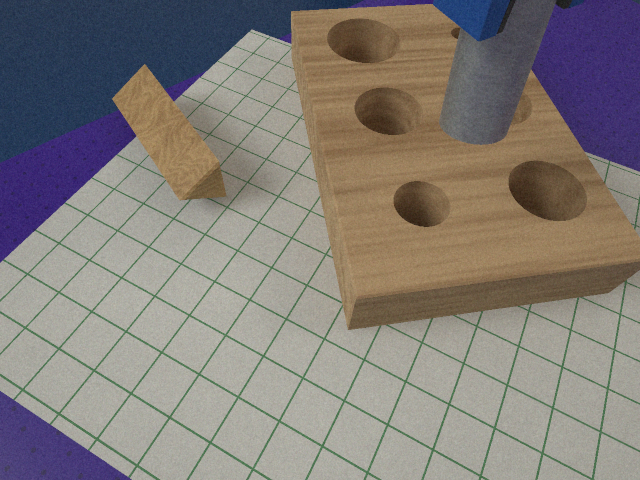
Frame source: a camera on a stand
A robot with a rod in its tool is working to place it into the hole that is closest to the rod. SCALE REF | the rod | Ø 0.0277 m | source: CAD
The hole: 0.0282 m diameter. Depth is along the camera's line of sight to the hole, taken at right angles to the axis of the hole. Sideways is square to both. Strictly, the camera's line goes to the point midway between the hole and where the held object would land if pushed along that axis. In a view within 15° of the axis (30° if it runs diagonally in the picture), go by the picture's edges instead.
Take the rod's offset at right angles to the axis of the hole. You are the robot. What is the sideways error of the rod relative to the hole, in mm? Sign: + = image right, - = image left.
+7.6 mm

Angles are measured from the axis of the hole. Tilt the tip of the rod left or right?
Left

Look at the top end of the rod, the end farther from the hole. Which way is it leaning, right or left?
Left

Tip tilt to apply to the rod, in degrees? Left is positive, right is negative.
+6°

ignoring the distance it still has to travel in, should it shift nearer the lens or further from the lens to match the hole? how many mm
nearer the lens, 9.7 mm

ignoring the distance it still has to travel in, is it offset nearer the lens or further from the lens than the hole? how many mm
further from the lens, 9.7 mm

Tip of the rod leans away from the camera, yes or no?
No

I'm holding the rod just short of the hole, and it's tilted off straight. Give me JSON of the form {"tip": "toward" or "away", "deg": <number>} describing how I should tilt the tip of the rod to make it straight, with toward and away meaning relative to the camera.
{"tip": "away", "deg": 8}
